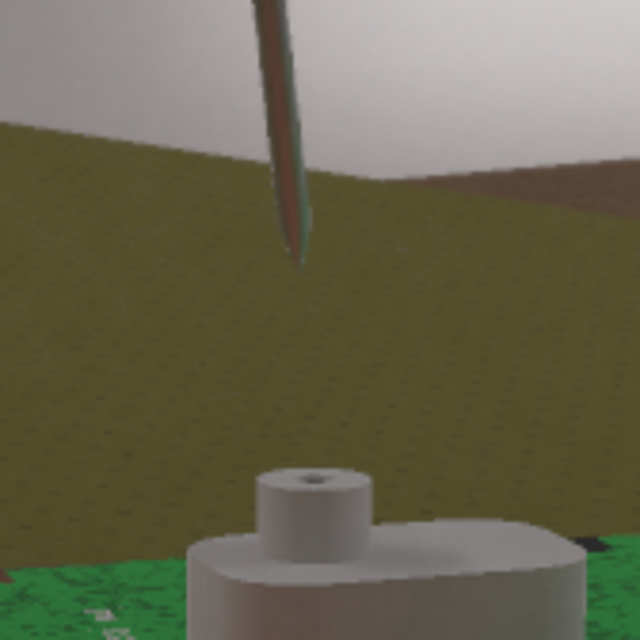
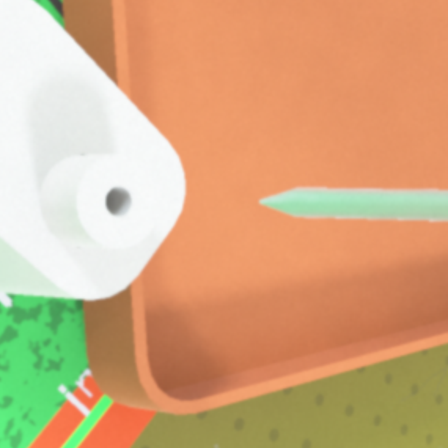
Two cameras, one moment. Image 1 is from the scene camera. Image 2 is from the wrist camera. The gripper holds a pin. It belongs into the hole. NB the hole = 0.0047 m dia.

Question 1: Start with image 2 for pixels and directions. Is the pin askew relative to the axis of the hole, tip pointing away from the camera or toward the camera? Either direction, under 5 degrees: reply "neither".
toward
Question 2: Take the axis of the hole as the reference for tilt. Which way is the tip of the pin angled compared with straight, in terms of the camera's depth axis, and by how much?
Toward the camera, 12°
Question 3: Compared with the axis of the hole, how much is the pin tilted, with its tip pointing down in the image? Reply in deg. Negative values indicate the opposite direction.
-1
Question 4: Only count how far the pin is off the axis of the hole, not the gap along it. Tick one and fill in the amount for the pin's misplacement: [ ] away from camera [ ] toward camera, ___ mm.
Away from camera, 4 mm
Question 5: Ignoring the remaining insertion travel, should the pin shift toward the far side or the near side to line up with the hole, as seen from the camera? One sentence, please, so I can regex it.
It should shift toward the near side.
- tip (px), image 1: (299, 271)
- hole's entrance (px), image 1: (314, 479)
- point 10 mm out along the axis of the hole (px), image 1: (315, 401)
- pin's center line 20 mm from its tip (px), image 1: (282, 116)
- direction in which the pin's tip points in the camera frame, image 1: [0.10, 0.91, 0.40]
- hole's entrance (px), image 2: (119, 201)
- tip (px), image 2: (260, 201)
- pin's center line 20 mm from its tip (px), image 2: (381, 204)
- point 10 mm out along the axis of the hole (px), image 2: (161, 201)
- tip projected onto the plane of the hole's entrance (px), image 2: (142, 201)
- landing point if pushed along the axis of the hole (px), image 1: (298, 484)
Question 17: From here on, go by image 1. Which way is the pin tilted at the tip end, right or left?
Right
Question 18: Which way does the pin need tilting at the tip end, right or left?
Left
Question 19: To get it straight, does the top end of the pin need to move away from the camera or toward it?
Away
